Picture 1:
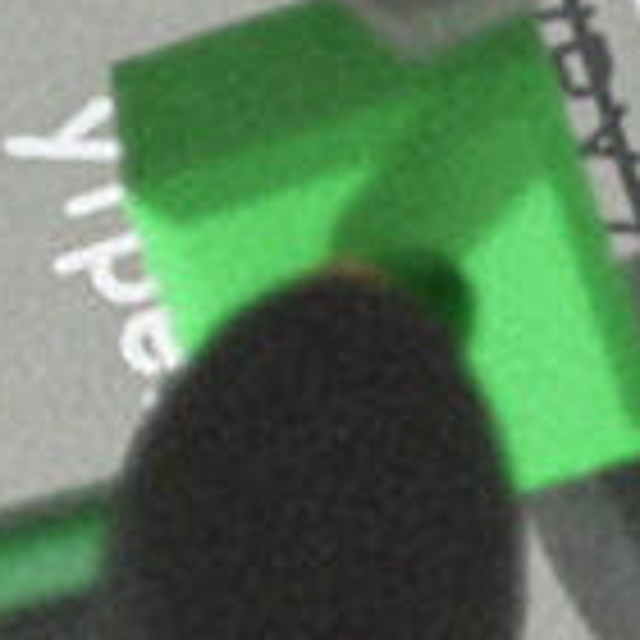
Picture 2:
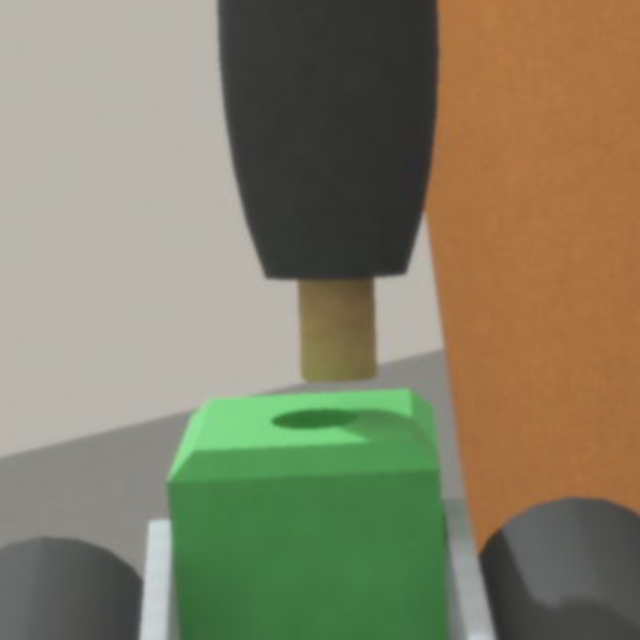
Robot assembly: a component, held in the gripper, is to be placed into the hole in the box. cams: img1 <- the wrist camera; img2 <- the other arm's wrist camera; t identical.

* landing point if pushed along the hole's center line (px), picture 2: (340, 409)
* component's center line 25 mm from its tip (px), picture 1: (307, 628)
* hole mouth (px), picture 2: (314, 418)
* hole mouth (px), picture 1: (408, 318)

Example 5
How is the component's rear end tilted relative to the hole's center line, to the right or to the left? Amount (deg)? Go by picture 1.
left, 7 degrees
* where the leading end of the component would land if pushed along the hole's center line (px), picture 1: (336, 299)
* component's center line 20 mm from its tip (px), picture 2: (329, 52)
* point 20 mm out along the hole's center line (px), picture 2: (296, 89)
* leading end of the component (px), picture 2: (339, 378)
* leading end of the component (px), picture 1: (340, 319)
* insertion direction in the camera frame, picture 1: [-0.09, -0.42, 0.90]

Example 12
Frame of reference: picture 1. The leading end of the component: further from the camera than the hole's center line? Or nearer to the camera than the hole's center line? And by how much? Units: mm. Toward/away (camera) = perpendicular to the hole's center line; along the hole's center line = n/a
nearer, 1.3 mm

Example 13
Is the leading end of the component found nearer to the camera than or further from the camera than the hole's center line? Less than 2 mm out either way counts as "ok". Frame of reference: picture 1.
ok
